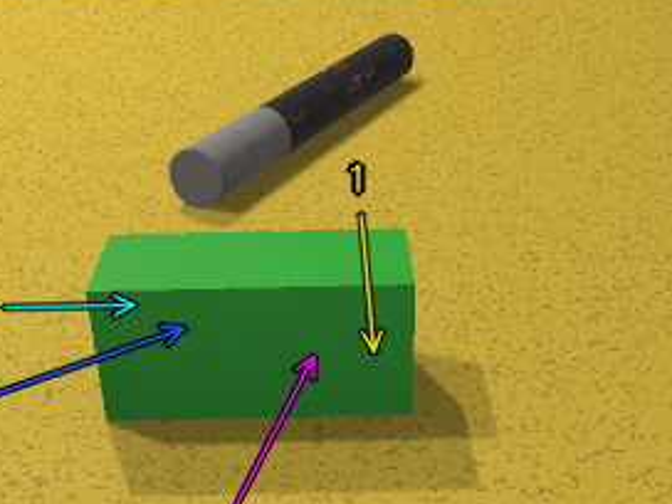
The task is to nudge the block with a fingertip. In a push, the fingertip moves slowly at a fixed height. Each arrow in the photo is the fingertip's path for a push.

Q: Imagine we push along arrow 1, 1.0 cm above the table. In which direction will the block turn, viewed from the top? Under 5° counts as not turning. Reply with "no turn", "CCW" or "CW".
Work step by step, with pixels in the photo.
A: The push goes from (361, 214) to (373, 350).
In the photo, it goes mostly down.
The center of mass is at (258, 323). Projected to the push's height, it's at (259, 336).
The push's line passes right of the center of mass.
Pushing down, right of the center of mass, turns it clockwise.
Answer: CW
